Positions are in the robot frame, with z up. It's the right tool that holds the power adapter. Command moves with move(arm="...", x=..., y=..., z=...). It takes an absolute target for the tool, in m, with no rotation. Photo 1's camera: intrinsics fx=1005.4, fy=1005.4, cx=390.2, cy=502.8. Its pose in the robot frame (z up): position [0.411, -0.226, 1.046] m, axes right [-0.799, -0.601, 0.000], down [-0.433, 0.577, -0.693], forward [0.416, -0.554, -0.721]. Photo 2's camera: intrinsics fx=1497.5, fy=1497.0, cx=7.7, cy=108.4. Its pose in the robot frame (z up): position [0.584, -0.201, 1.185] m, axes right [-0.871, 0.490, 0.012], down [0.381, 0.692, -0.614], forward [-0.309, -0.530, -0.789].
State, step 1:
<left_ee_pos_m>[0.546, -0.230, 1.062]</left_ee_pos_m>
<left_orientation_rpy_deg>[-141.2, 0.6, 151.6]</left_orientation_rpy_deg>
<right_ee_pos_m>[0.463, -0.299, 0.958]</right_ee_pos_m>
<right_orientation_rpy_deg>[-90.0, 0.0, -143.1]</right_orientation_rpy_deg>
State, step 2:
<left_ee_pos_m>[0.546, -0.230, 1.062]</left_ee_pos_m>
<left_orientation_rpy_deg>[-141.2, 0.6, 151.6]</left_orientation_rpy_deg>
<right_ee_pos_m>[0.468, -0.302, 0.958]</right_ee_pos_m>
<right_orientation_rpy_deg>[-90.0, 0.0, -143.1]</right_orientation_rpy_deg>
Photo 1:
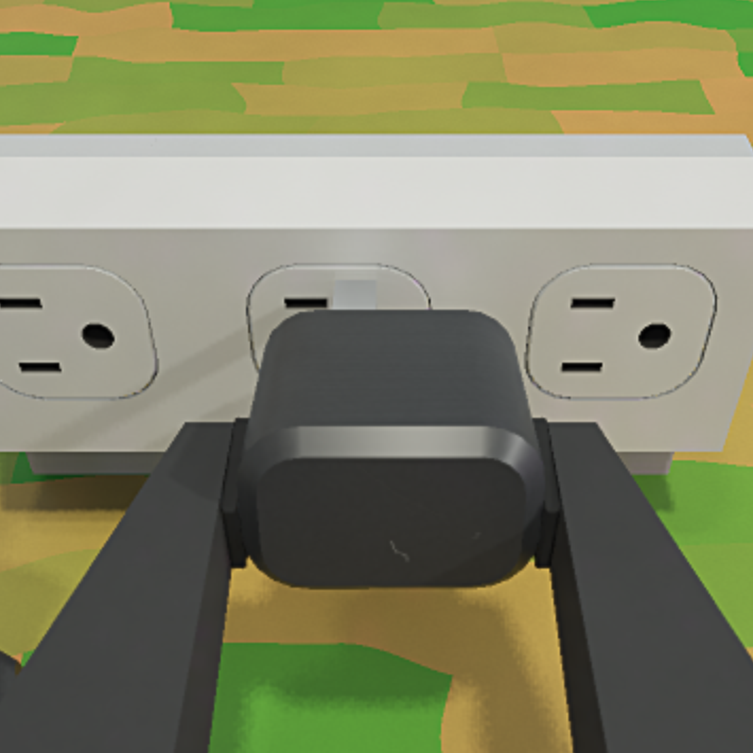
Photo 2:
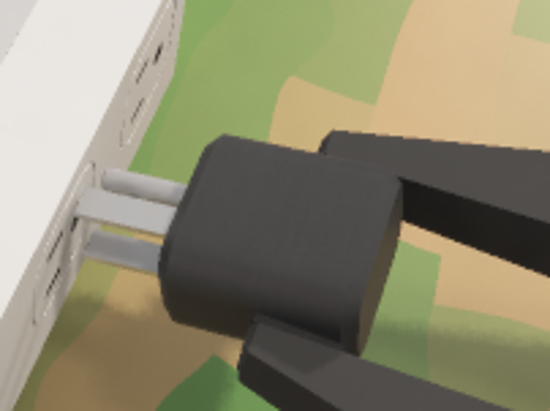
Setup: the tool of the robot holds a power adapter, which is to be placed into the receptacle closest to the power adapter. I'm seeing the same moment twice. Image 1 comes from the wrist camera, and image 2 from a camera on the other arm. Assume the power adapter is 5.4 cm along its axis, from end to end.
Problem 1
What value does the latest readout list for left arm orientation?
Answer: [-141.2, 0.6, 151.6]
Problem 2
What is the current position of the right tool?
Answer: [0.468, -0.302, 0.958]
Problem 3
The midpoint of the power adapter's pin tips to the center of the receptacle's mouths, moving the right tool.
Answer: move(arm="right", x=0.476, y=-0.299, z=0.953)
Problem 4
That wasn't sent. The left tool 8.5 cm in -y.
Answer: move(arm="left", x=0.546, y=-0.315, z=1.062)
